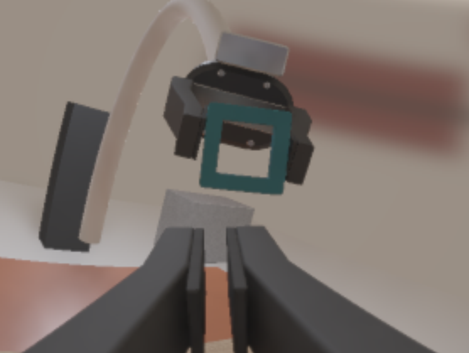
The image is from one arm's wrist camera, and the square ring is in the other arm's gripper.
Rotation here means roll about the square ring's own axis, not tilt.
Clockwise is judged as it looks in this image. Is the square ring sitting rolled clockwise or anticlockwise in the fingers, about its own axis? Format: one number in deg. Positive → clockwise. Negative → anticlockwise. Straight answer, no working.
-7
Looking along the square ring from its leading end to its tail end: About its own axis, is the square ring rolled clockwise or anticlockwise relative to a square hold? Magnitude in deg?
Anticlockwise, 7°
